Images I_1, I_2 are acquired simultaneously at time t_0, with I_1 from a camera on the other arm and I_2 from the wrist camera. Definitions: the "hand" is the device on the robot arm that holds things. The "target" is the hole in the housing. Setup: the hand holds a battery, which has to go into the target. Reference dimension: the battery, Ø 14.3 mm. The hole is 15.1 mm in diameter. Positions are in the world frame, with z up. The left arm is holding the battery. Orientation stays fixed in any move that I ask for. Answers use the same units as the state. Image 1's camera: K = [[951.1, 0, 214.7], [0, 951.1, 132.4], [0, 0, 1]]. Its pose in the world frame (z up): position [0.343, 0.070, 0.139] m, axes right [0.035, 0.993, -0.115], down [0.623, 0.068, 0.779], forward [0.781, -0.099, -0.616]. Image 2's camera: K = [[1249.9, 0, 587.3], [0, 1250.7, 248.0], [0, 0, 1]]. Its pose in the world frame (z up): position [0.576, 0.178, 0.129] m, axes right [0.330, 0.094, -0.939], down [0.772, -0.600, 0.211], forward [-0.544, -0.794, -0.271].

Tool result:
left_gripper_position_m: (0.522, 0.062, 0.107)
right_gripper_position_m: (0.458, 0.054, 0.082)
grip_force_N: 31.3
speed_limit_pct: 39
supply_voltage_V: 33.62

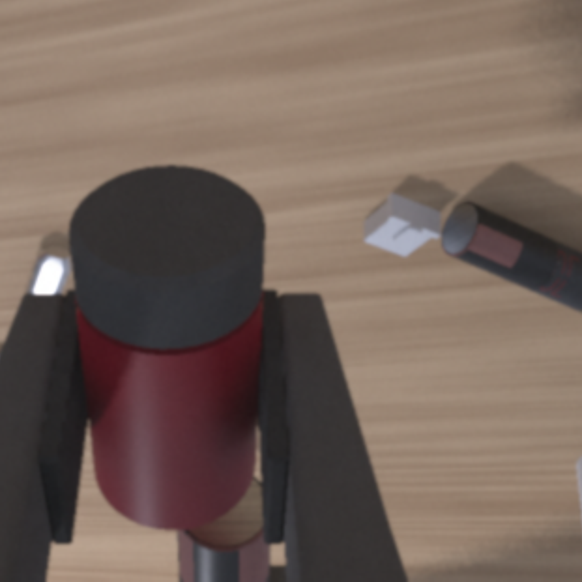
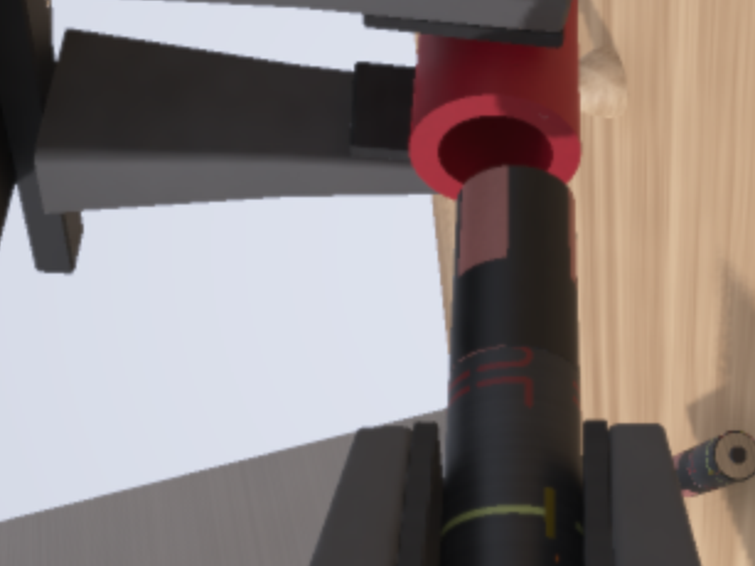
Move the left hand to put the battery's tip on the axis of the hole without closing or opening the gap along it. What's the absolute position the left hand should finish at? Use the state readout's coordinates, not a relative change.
(0.521, 0.055, 0.109)
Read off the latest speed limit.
39%
